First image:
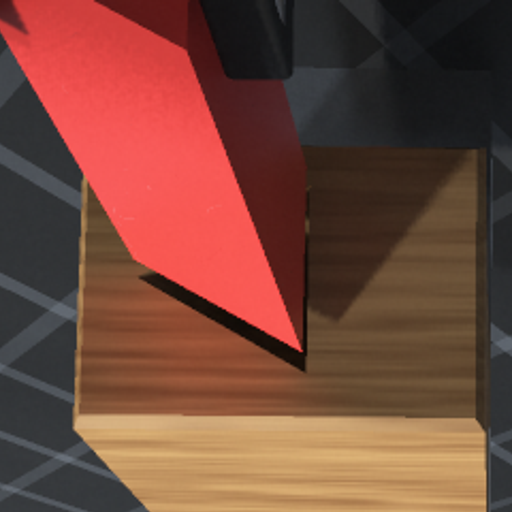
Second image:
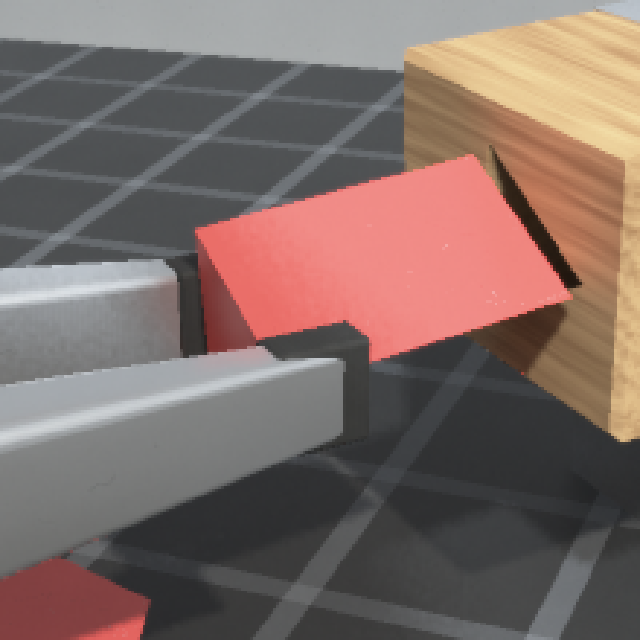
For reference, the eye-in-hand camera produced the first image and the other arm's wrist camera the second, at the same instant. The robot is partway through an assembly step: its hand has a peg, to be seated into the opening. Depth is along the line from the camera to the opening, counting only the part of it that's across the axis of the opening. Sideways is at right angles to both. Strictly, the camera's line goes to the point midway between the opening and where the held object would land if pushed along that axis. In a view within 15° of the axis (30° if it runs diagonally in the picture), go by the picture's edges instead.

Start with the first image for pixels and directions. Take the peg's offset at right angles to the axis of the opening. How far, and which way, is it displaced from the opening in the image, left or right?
1 mm right
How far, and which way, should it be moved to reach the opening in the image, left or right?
1 mm left
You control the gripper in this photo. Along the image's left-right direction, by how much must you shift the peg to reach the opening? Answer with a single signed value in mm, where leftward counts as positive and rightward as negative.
+1 mm
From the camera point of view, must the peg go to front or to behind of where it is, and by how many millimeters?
To front, 2 mm
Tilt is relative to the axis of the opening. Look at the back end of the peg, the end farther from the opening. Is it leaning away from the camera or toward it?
Away
